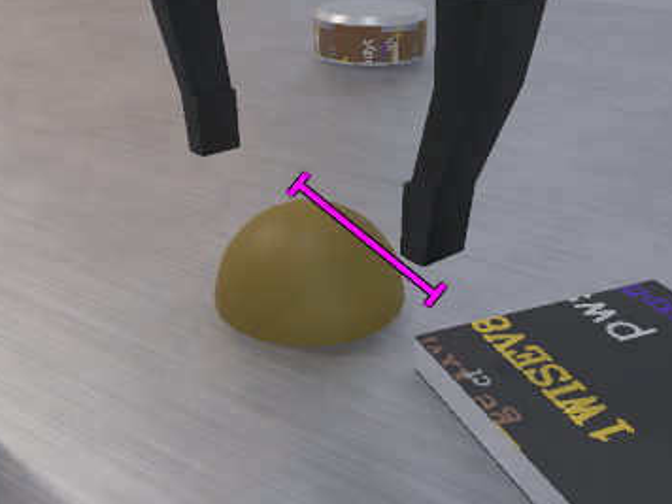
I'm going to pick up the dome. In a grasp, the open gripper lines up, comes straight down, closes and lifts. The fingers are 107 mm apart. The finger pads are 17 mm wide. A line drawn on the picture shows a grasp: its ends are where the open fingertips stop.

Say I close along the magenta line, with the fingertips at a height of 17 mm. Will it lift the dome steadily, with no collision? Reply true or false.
false
